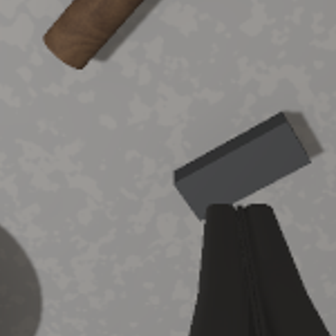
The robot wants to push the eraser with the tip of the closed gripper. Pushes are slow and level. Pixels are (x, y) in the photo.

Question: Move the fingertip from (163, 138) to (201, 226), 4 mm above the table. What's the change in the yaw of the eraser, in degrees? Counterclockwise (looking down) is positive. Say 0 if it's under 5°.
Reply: 47
